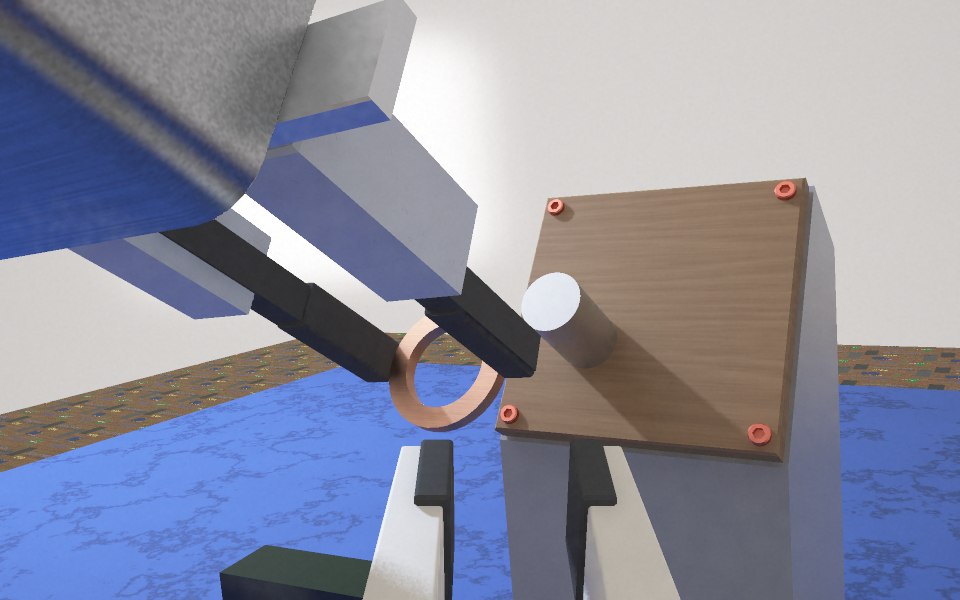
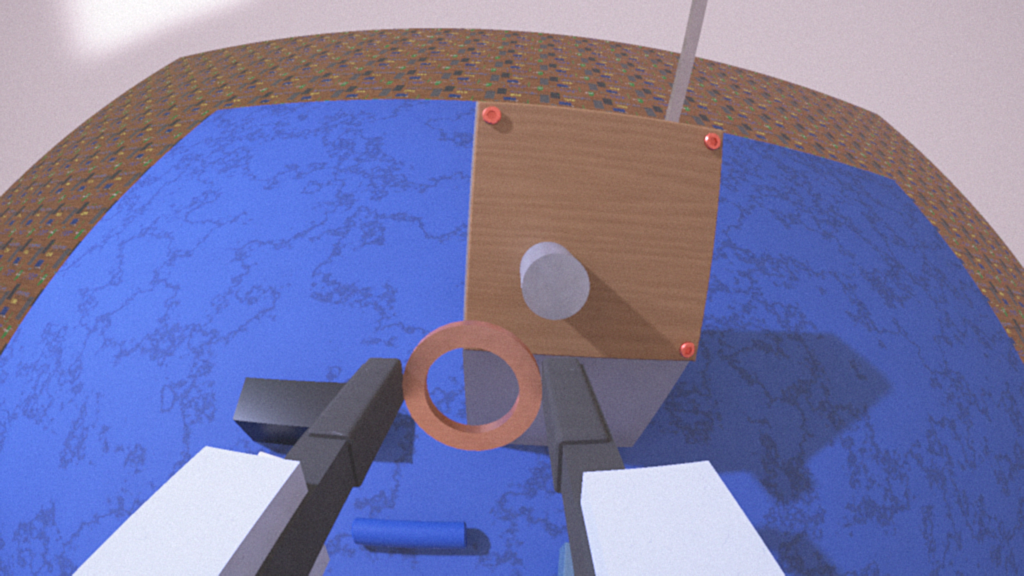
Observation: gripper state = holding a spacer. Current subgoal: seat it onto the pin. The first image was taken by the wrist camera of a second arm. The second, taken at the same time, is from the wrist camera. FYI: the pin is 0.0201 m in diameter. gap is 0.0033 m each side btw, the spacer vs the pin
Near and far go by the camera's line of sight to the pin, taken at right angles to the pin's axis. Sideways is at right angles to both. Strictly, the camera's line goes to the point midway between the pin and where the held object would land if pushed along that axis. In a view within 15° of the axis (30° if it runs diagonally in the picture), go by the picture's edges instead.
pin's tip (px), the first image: (550, 301)
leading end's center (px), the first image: (451, 370)
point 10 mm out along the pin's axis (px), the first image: (536, 287)
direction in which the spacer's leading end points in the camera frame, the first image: [0.49, 0.43, 0.76]
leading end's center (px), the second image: (472, 385)
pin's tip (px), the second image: (555, 287)
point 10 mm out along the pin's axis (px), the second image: (559, 294)
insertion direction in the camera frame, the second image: [0.00, -0.21, 0.98]
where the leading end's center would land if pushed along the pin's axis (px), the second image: (475, 370)
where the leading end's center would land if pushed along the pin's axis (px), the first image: (469, 382)

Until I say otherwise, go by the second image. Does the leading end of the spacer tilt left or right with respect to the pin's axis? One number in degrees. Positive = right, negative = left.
+0.4

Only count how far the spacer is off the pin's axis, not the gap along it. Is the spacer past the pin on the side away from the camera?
Yes
